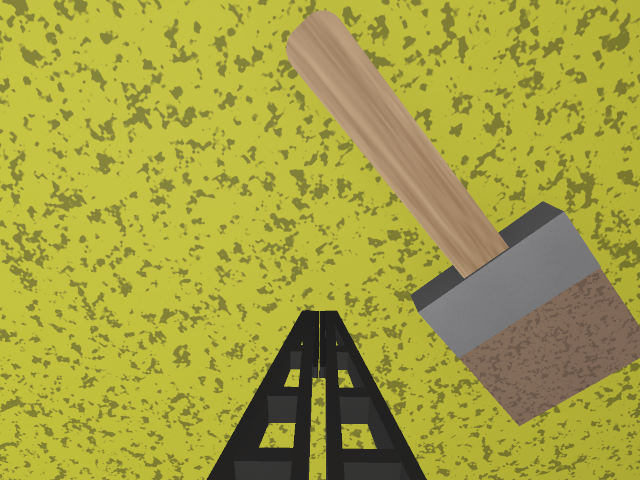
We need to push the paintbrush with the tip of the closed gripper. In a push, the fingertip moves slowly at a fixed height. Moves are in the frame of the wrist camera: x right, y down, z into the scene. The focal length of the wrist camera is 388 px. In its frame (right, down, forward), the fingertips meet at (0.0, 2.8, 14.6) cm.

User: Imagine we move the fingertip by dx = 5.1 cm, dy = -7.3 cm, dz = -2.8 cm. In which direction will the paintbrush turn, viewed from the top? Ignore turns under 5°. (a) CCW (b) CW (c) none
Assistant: b

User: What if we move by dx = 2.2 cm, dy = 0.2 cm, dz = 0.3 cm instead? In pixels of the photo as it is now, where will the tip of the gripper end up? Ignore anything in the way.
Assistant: (378, 317)

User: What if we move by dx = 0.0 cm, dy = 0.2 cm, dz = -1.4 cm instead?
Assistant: (319, 329)

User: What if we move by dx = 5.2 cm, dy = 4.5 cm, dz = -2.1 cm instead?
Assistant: (480, 467)

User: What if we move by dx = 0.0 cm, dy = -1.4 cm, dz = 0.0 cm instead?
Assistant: (319, 278)

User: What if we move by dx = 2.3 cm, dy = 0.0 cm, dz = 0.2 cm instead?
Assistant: (380, 314)
